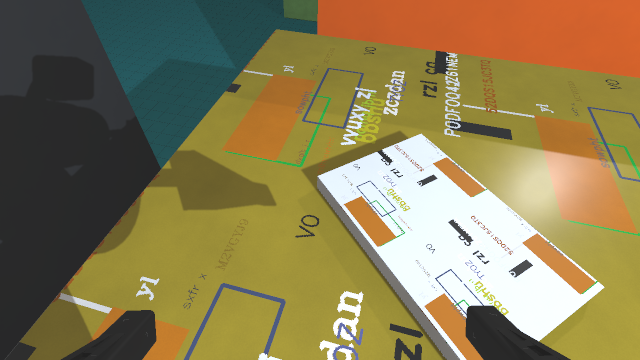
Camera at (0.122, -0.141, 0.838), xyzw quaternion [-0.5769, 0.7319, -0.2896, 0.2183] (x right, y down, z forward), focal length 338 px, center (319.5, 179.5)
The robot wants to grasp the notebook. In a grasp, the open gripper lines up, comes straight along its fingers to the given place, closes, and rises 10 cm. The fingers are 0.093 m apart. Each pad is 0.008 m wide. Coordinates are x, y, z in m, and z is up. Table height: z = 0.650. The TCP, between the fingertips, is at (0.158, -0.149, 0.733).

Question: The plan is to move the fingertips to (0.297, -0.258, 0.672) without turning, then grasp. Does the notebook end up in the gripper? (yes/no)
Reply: no

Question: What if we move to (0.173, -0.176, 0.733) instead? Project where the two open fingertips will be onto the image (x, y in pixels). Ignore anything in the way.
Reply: (241, 265) and (512, 262)

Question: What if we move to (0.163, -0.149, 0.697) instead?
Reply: (189, 347) and (428, 344)

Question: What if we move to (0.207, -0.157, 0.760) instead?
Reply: (164, 148) and (437, 148)
